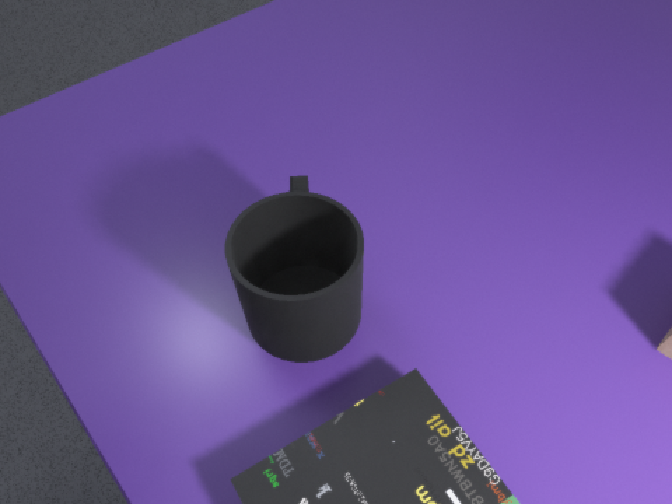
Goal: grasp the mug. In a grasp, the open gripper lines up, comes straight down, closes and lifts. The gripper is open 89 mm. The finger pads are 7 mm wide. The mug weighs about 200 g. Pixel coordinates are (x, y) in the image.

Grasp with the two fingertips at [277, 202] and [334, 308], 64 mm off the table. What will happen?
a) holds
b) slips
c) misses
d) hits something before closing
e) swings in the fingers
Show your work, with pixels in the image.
Way in: clear.
The fingers overlap it by 12 mm from their tips.
Width at the pads: 79 mm
Once gripped, the pads press on it head-on.
Weight: about 200 g
Center of mass: [300, 278], 3 mm horizontally from the middle of where it's gripped
The pads can hold that.
Answer: a
